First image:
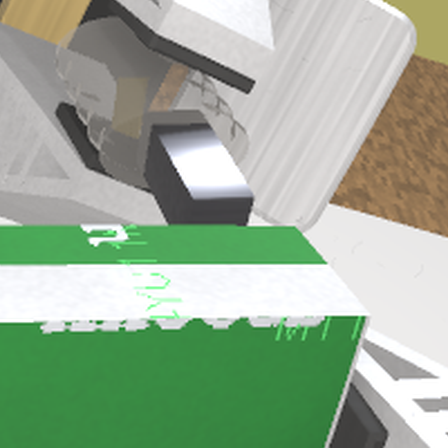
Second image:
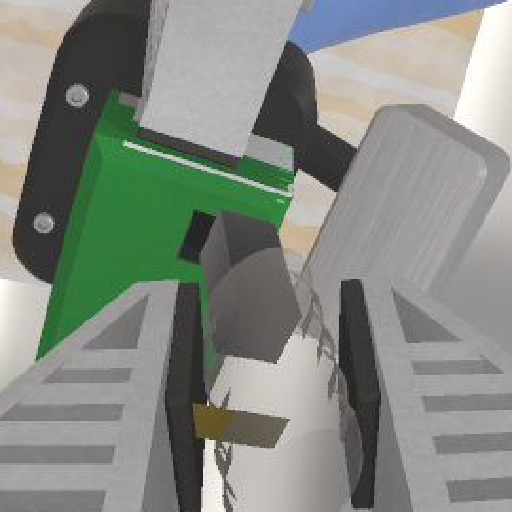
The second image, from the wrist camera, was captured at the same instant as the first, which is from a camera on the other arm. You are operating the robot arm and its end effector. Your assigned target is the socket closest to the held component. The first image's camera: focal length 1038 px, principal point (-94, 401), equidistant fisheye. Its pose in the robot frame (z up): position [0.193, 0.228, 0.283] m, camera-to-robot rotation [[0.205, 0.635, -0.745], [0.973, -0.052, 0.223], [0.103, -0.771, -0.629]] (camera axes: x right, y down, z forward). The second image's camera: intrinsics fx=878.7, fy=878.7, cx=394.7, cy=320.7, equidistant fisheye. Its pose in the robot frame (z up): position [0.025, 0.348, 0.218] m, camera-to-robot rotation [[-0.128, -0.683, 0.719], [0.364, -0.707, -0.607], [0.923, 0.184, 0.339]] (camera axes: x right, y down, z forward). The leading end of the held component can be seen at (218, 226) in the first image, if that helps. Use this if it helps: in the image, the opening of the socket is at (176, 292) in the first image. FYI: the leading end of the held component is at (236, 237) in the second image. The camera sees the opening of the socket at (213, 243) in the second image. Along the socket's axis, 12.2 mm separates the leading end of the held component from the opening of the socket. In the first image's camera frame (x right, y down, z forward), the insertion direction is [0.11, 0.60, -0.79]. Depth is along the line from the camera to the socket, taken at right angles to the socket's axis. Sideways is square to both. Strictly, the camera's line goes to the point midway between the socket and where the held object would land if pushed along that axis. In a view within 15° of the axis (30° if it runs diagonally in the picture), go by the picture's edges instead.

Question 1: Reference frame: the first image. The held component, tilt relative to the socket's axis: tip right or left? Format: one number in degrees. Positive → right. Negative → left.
-6
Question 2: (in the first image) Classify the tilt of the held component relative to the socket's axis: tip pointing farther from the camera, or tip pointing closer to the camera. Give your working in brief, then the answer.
Tip at (218, 226)
30 mm back along its center line: (138, 84)
If it were straight, that would be at (135, 120)
The difference has a component of 29.7 px closer to the camera
At about 6.93 px/mm, that's 29.7 / 6.93 = 4.3 mm
Its back end leans asin(4.3 / 30) = 8° that way, so its tip points farther from the camera
Answer: Farther
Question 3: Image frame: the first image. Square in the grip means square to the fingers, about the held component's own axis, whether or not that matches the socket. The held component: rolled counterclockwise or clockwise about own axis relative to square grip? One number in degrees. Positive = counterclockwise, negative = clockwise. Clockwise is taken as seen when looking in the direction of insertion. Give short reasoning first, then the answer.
Across its tip, its midline runs from (188, 227) to (249, 225)
Square in the fingers, that would run from (193, 216) to (243, 235)
So it's rolled about 24° clockwise
Answer: -24
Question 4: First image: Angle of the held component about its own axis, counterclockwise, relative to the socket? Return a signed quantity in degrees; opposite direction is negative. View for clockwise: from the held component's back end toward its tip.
-3
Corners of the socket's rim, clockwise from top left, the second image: (195, 211), (249, 228), (231, 273), (178, 257)
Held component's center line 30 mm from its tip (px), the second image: (278, 419)
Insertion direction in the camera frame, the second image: [-0.12, -0.60, 0.79]
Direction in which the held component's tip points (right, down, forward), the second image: [-0.26, -0.65, 0.72]
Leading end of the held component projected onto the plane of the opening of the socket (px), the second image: (239, 190)
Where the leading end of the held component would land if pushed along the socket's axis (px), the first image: (262, 284)
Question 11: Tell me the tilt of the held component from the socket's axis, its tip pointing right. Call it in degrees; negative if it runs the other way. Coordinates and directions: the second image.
-9
